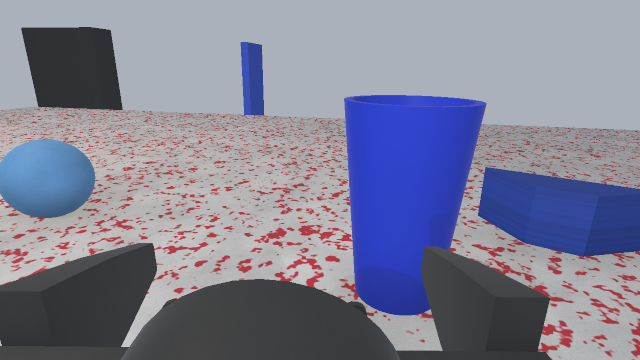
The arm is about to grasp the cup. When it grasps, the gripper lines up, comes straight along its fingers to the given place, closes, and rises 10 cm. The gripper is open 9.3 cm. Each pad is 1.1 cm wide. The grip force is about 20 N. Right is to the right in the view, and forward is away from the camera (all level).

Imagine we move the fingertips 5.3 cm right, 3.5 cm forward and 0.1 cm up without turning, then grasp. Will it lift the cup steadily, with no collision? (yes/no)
no

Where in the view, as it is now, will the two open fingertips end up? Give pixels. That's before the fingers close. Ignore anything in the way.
[310, 216] and [521, 218]

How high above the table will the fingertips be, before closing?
5.0 cm

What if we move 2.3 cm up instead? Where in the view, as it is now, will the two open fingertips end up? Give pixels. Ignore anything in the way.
[146, 195] and [429, 198]
